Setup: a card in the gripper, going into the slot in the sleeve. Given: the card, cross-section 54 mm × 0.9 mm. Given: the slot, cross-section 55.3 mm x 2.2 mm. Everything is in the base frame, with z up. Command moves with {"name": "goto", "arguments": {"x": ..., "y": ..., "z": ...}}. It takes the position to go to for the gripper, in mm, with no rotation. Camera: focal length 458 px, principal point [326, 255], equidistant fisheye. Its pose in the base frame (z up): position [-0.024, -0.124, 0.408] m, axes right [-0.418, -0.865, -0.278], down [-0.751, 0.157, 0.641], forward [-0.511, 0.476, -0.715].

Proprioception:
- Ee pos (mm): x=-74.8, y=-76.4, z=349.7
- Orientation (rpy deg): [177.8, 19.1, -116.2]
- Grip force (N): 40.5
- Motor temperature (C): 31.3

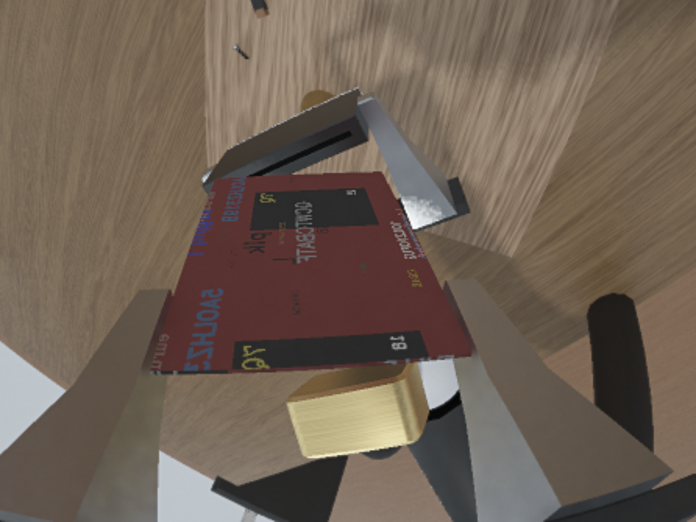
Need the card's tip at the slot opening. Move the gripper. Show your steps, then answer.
Now at x=-74.8, y=-76.4, z=349.7
Move by x=1.3, y=11.6, z=-11.3
x: -74.8 + 1.3 = -73.5
y: -76.4 + 11.6 = -64.8
z: 349.7 - 11.3 = 338.4
Answer: {"name": "goto", "arguments": {"x": -73.5, "y": -64.8, "z": 338.4}}
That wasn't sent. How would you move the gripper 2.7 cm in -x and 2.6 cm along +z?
{"name": "goto", "arguments": {"x": -101.8, "y": -76.4, "z": 375.7}}
